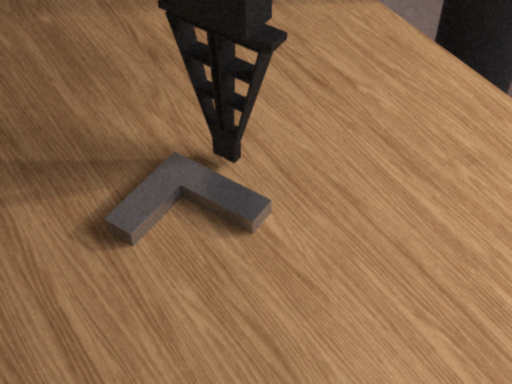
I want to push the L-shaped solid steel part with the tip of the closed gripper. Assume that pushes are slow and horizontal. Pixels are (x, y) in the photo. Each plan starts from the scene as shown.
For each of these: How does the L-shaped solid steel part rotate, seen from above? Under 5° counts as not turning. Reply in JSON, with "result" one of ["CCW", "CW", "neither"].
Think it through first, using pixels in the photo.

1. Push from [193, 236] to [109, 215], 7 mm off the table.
Center of mass: [186, 197]
Looking along the push, its line passes 32 mm left of the center of mass.
Pushing on the left turns it clockwise.
Answer: {"result": "CW"}

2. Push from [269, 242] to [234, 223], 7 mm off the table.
Center of mass: [186, 197]
The line of the push goes through the center of mass.
That leaves almost no lever to turn it.
Answer: {"result": "neither"}

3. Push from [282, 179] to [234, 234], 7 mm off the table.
Center of mass: [186, 197]
Looking along the push, its line passes 49 mm left of the center of mass.
Pushing on the left turns it clockwise.
Answer: {"result": "CW"}
